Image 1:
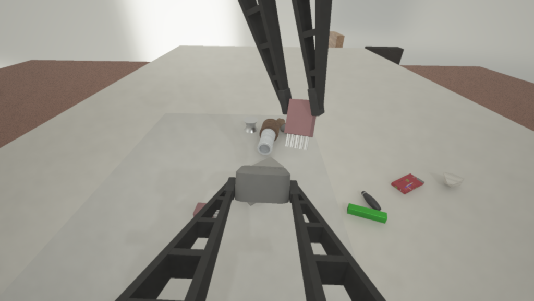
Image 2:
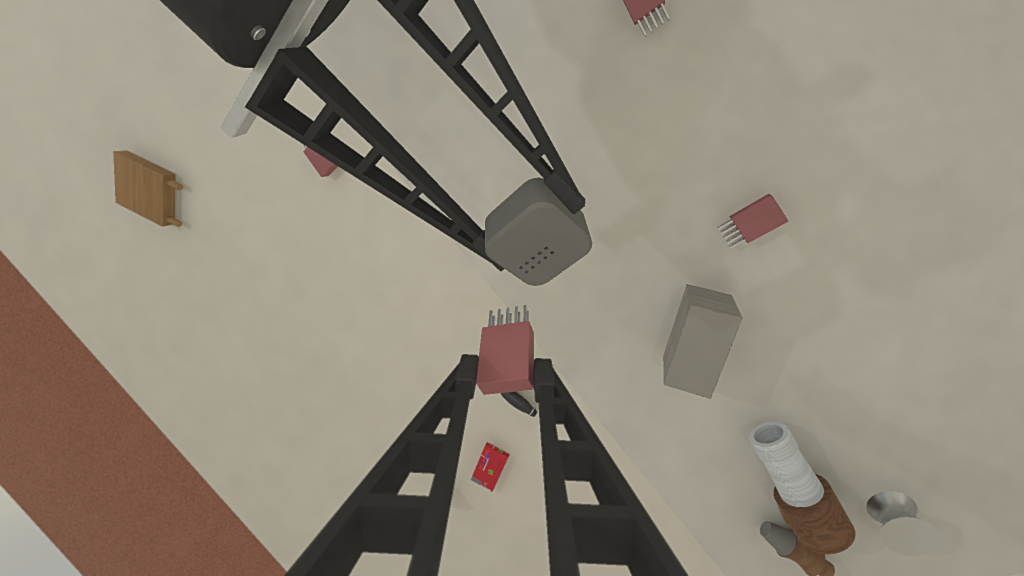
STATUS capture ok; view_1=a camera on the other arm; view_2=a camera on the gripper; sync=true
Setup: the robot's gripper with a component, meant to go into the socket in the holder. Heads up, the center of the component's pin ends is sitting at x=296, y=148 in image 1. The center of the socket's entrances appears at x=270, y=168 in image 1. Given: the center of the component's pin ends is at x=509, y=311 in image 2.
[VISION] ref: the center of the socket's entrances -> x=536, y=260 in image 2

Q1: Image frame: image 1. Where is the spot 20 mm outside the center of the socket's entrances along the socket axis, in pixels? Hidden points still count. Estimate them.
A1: x=271, y=139
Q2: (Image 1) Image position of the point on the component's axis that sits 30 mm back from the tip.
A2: x=303, y=105
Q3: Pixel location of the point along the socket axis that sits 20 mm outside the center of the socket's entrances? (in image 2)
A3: x=541, y=296
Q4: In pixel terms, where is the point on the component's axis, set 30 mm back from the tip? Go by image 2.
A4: x=505, y=378
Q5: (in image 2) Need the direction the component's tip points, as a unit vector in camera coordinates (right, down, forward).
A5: [0.03, -0.72, 0.69]
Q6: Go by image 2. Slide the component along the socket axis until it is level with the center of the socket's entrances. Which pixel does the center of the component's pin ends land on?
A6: x=507, y=284
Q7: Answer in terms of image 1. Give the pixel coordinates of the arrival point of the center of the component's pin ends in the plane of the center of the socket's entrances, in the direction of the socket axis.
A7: x=295, y=169
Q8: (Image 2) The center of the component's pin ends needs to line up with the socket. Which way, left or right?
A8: Right
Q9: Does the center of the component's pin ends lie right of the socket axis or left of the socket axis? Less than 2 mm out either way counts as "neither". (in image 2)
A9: Left
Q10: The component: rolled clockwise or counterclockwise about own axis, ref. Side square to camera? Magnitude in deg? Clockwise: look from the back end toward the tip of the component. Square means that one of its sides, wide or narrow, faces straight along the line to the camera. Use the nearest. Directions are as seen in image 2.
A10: Counterclockwise, 18°
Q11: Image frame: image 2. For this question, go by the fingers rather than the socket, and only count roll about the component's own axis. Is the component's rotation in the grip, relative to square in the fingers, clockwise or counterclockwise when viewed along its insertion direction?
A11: Counterclockwise
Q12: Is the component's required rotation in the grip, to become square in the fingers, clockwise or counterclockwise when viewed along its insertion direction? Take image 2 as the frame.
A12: Clockwise
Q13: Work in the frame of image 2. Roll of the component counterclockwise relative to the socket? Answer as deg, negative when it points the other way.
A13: -29
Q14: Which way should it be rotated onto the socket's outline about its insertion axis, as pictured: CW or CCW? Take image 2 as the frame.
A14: CCW
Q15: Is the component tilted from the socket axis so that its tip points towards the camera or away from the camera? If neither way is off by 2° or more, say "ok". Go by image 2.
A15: Towards
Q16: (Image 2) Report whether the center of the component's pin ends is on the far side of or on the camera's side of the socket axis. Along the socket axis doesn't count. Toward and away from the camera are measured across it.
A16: Far side
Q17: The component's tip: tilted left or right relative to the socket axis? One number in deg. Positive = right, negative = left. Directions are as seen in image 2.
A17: 6
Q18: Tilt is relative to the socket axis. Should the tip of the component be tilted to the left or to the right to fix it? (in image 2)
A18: The tip should be tilted to the left.
